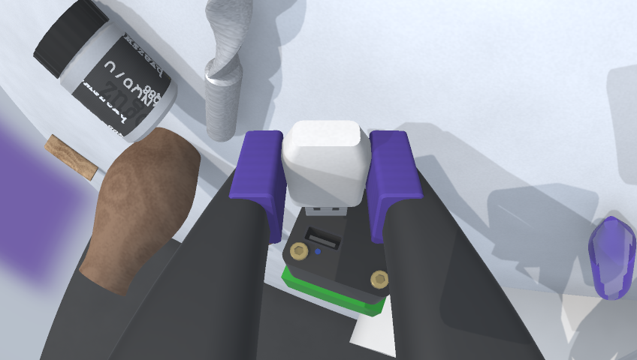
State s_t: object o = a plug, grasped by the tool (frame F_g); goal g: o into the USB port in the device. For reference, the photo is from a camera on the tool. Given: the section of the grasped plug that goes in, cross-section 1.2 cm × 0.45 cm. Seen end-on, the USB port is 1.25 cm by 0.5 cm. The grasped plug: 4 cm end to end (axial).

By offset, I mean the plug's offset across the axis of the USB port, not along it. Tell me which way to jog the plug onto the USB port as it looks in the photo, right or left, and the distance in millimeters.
Left, 1 millimeter

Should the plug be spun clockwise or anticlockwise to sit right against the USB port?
clockwise

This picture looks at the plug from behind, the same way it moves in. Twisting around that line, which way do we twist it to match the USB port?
Clockwise.

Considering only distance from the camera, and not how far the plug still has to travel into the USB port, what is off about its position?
It is too far from the camera

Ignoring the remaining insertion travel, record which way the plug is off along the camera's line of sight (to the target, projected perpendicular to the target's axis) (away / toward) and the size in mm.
Away, 3 mm

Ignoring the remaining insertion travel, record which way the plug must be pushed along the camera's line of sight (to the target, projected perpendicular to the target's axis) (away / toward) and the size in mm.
Toward, 3 mm
